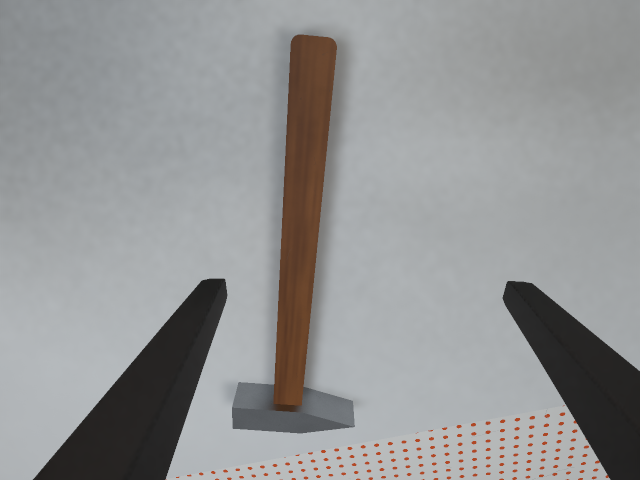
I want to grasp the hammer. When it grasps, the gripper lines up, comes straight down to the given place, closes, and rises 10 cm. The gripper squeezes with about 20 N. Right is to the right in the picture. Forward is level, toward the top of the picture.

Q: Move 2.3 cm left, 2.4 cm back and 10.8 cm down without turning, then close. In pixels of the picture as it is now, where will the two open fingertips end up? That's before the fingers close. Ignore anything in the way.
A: (234, 206) and (363, 206)

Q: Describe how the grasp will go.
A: It swings in the fingers, since they grip too far from its center of mass.
